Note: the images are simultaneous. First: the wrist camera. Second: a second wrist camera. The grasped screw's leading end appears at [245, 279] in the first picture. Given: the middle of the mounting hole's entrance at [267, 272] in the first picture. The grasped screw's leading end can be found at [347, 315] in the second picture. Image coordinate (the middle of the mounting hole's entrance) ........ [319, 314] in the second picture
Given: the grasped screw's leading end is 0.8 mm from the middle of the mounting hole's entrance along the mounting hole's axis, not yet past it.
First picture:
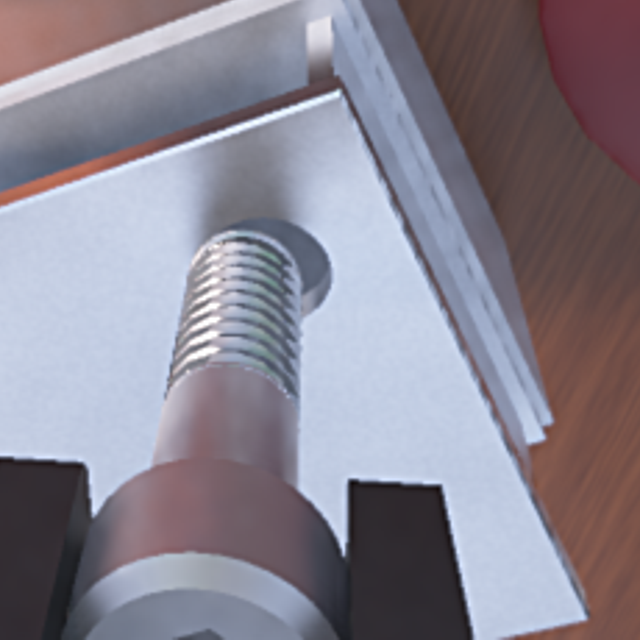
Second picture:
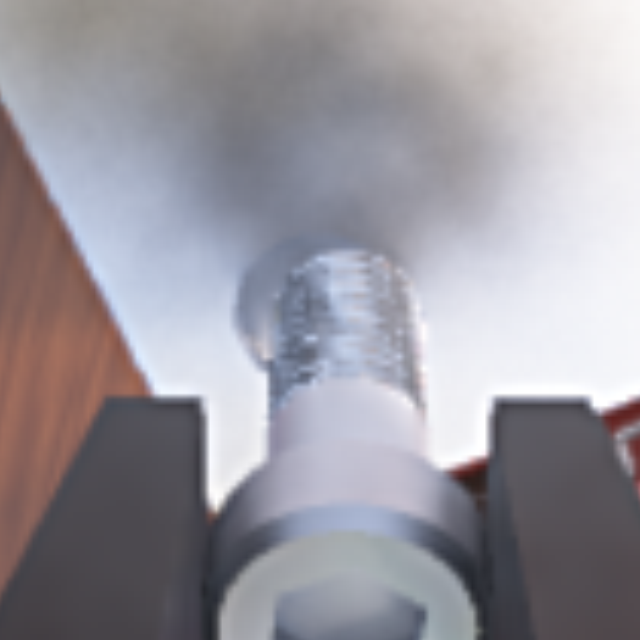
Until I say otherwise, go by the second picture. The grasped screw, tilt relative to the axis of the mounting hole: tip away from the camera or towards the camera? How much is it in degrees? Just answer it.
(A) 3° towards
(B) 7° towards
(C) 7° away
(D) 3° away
B

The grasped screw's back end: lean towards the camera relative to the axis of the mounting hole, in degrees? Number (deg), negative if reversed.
-7

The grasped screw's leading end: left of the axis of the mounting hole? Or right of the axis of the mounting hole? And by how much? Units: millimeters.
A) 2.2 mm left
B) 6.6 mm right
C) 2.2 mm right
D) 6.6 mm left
C

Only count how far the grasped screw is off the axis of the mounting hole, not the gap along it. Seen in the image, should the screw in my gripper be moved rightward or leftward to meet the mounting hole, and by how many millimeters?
Leftward, 2.2 mm
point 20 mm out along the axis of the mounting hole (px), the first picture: [256, 449]
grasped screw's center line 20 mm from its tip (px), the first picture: [228, 434]
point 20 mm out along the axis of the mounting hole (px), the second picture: [315, 423]
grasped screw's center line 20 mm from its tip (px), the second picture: [347, 455]
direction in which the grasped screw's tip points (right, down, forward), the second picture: [0.00, -0.56, 0.83]
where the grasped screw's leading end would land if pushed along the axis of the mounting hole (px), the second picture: [347, 311]
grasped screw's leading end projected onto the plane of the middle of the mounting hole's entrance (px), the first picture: [245, 273]

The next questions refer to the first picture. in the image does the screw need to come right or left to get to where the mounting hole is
right

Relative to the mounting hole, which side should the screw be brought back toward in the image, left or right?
Right

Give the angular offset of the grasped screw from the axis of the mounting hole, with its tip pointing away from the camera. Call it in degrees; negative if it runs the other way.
+7
